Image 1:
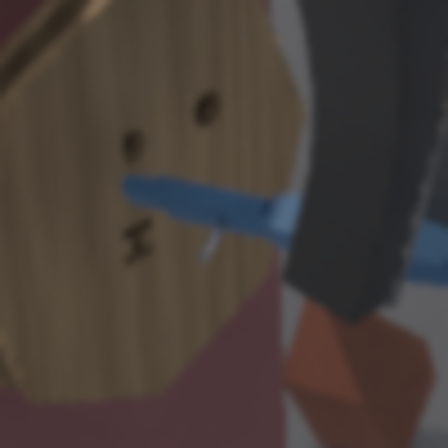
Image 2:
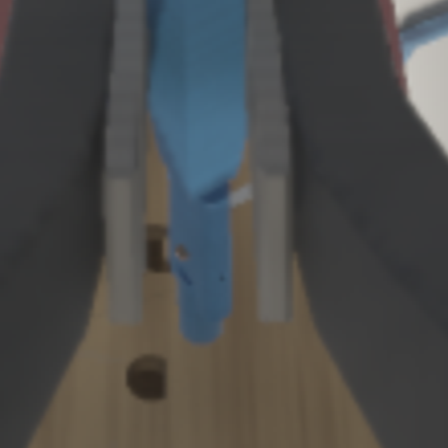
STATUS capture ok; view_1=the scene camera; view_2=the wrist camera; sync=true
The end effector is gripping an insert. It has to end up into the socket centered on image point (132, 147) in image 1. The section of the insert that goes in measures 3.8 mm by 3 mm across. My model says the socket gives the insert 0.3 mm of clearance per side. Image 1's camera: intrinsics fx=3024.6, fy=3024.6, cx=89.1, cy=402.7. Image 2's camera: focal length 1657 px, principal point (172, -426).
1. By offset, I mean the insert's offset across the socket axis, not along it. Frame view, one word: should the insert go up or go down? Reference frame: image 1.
up
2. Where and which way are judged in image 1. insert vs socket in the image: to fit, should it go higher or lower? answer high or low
high
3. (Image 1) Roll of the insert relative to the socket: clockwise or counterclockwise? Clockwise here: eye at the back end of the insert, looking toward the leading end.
Counterclockwise
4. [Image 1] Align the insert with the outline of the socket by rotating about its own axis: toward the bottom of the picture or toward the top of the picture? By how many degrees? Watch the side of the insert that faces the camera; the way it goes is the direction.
31.5 degrees up
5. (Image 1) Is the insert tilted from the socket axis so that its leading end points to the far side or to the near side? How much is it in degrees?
1.3 degrees to the near side
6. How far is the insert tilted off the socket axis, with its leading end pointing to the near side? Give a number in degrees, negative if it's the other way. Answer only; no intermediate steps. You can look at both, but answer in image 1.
1.3
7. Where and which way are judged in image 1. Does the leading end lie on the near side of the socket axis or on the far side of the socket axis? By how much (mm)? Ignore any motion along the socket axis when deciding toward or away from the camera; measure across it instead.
1 mm to the near side
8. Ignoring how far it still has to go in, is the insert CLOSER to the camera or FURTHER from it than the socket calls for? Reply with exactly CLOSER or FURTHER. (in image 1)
CLOSER
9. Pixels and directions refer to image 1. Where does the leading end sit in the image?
(129, 189)
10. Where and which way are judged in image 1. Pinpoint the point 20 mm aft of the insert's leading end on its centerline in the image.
(262, 217)
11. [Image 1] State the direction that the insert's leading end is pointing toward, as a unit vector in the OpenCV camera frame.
[-0.75, -0.21, 0.62]
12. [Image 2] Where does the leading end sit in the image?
(201, 324)
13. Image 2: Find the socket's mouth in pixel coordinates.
(150, 377)
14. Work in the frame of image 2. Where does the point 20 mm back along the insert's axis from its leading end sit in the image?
(198, 183)
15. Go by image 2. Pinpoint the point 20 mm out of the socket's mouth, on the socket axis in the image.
(171, 218)
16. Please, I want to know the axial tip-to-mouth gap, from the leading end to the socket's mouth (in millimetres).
3
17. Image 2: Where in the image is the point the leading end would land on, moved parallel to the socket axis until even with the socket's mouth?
(197, 349)
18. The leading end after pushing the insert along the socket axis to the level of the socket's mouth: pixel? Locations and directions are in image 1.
(109, 180)
